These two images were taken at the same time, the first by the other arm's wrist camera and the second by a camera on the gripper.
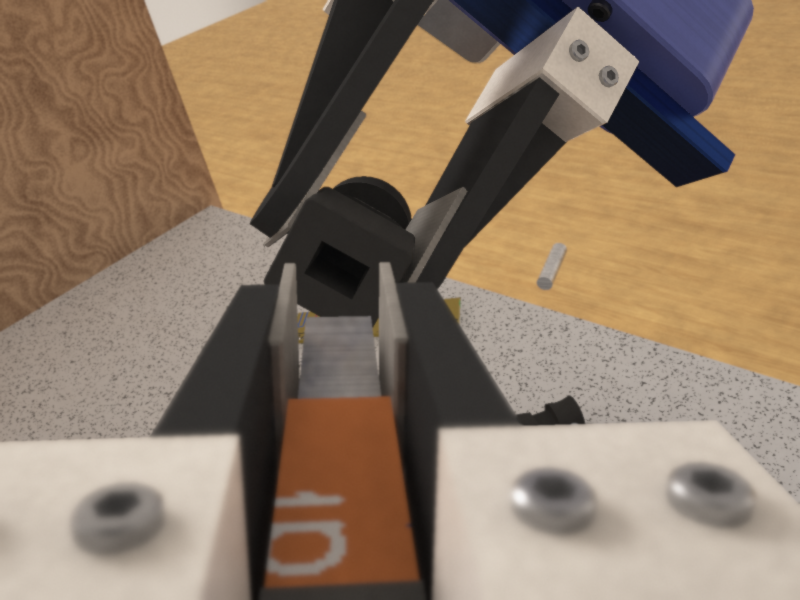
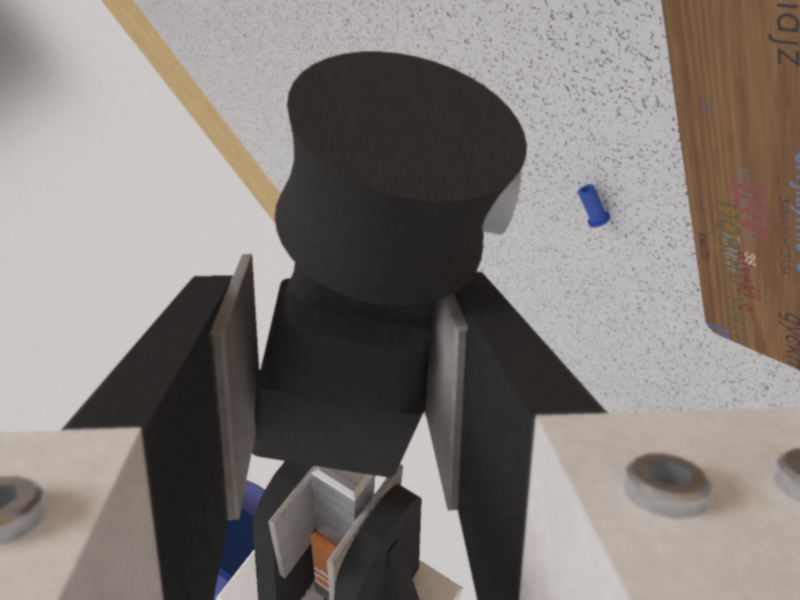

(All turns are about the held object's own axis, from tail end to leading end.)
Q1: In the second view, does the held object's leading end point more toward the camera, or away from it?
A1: away
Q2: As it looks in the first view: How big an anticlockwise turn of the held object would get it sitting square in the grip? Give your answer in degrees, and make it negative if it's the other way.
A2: -7.6
